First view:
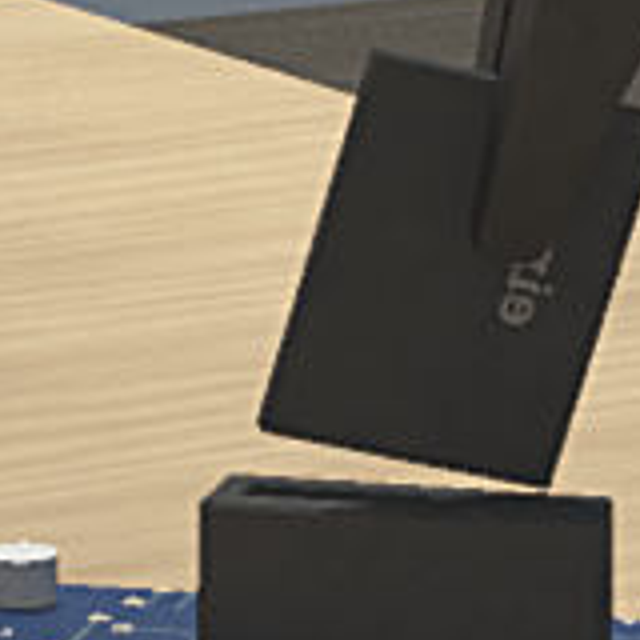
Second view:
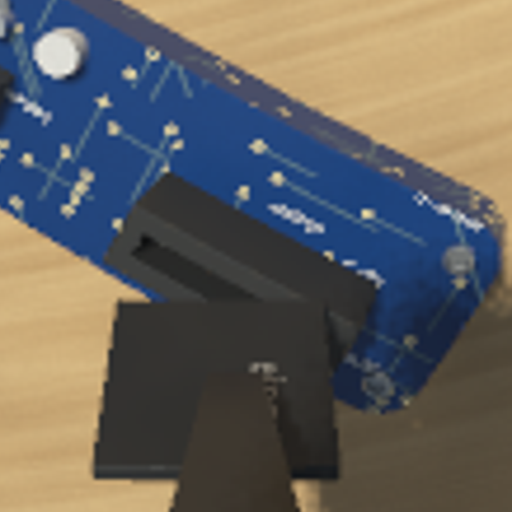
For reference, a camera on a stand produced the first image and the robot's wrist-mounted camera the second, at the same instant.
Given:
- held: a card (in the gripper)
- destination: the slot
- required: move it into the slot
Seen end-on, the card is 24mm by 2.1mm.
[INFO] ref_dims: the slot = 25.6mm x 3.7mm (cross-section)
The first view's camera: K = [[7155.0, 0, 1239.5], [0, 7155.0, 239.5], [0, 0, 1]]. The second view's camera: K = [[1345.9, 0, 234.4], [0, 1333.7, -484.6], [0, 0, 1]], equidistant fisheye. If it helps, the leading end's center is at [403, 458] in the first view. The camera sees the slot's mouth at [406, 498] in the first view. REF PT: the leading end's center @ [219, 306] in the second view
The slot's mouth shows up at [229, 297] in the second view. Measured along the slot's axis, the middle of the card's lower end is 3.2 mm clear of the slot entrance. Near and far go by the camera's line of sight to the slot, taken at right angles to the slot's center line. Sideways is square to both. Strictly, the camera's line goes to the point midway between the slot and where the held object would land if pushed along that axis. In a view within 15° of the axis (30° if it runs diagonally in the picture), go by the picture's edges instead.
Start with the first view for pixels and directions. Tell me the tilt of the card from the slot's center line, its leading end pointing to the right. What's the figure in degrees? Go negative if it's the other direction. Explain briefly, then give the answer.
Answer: Leading end at [403, 458]
10 mm back along its center line: [439, 342]
If it were straight, that would be at [404, 334]
The difference has a component of 35.5 px to the right
At about 12.86 px/mm, that's 35.5 / 12.86 = 2.8 mm
Its rear end leans asin(2.8 / 10) = 16° that way, so its leading end points to the left
So: -16
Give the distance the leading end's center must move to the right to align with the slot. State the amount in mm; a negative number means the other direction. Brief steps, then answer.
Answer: Leading end at [403, 458], slot at [406, 498]
Gap along the axis ≈ 3.2 mm
Pushed straight in, it lands at [402, 498]
Its miss has a component of 4.1 px to the left
Scale that way ≈ 12.8 px/mm
Offset = 4.1 / 12.8 = 0.3 mm
So: +0.3
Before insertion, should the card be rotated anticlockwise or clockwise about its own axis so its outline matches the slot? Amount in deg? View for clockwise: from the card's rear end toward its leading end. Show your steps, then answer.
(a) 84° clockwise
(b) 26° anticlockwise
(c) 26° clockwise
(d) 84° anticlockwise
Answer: Across its leading end, its midline runs from [257, 428] to [546, 487]
Matched to the slot, that would run from [260, 406] to [546, 509]
So it's rolled about 26° anticlockwise
So: c
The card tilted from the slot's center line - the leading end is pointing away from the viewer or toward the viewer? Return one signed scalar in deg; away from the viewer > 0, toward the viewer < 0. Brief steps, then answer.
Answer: If it were straight, the card would be seen about 76° from end-on
It's seen about 72° from end-on
Its rear end leans 76 - 72 = 4° toward the viewer, so its leading end points away from the viewer
So: +4
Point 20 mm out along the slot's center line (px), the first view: [409, 250]
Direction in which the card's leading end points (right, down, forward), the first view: [-0.31, 0.92, 0.25]
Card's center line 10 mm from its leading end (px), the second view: [218, 353]
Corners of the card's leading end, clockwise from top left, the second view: [116, 298], [322, 298], [322, 312], [117, 312]
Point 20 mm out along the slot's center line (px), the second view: [180, 369]
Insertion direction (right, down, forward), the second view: [0.25, 0.14, 0.96]
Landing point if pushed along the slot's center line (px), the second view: [226, 296]
